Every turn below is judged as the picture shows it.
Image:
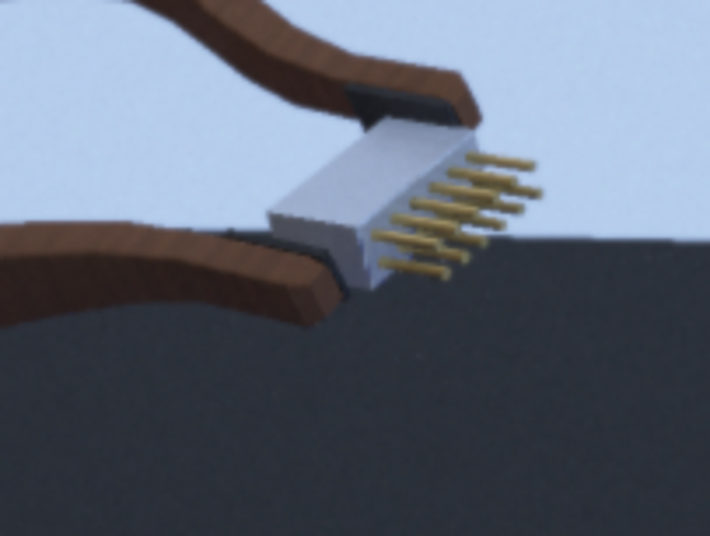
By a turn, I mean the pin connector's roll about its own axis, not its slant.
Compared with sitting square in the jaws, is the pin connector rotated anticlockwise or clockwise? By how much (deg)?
Clockwise, 14°
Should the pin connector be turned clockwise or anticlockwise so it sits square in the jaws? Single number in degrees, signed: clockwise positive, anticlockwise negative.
-14
